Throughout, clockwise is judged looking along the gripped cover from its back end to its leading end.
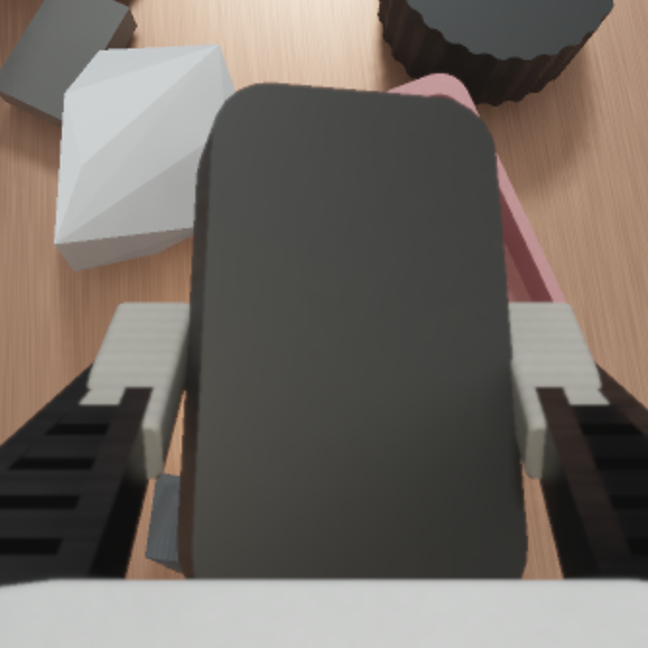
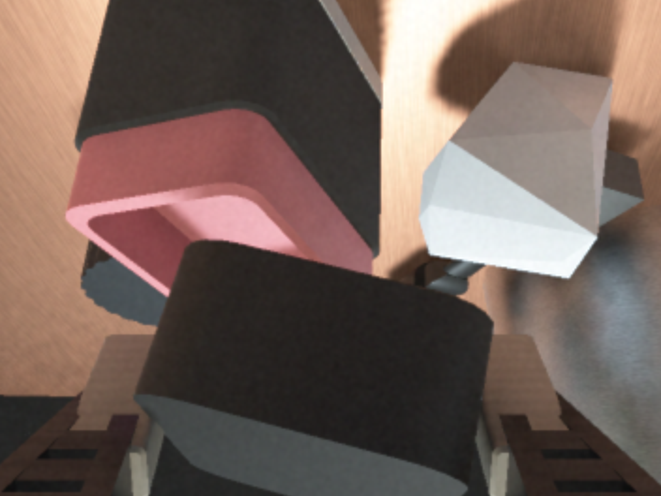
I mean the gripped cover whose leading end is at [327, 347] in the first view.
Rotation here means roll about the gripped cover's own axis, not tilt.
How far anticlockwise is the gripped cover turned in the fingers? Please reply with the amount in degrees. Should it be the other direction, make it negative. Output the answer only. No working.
1
